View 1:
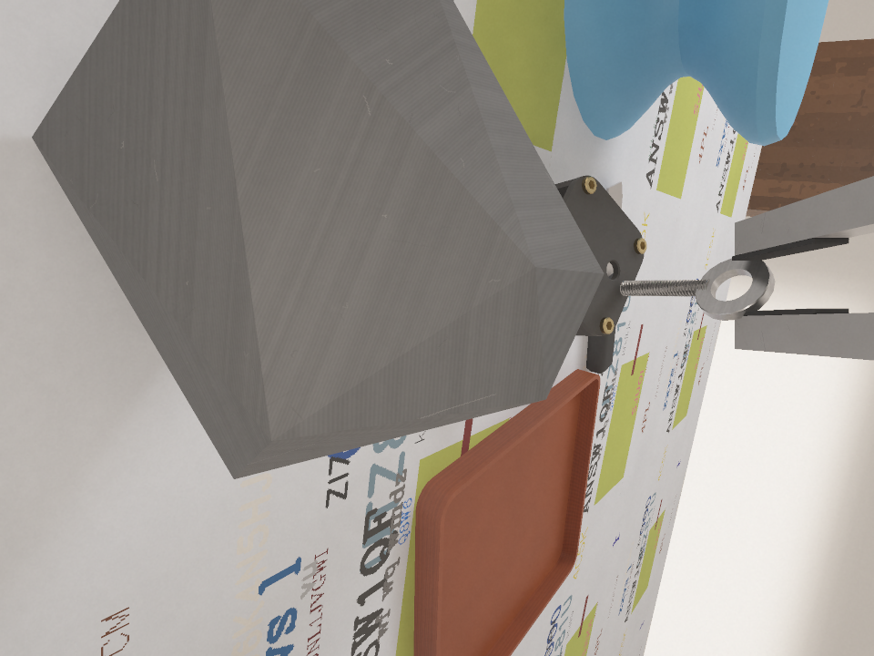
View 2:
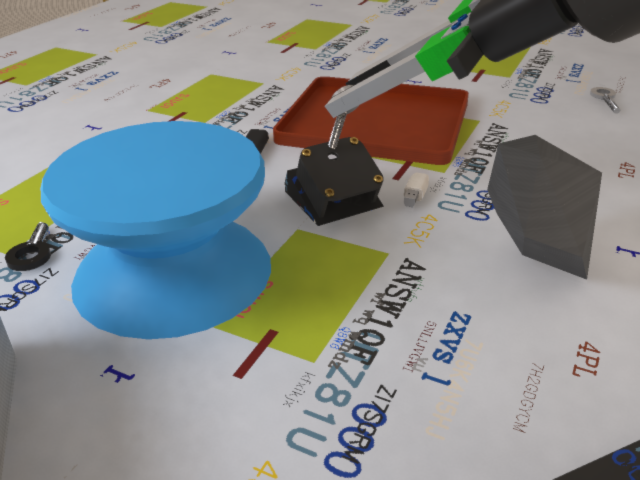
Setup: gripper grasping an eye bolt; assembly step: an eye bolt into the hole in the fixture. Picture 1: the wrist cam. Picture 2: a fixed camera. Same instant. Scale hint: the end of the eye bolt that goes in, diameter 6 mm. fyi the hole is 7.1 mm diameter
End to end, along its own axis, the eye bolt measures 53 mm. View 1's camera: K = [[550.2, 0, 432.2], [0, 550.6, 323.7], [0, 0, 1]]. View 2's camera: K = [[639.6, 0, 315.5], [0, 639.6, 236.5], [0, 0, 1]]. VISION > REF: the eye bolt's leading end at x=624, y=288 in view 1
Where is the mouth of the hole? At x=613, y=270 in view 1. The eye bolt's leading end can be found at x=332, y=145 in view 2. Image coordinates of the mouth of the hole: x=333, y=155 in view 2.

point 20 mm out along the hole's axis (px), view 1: x=660, y=265
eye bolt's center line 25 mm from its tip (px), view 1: x=685, y=288
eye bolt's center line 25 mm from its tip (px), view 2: x=340, y=119
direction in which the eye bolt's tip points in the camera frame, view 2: [-0.19, 0.59, 0.78]
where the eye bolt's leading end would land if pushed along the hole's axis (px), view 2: x=332, y=146
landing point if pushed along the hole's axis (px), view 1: x=621, y=288

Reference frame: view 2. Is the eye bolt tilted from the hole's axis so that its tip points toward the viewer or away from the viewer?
toward

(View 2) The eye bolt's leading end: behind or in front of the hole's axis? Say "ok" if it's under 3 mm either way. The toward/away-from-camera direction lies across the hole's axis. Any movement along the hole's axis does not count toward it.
behind

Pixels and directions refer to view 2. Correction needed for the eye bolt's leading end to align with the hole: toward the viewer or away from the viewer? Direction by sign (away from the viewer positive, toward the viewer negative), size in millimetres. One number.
-8

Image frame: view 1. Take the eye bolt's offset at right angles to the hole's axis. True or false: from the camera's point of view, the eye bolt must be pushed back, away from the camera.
False
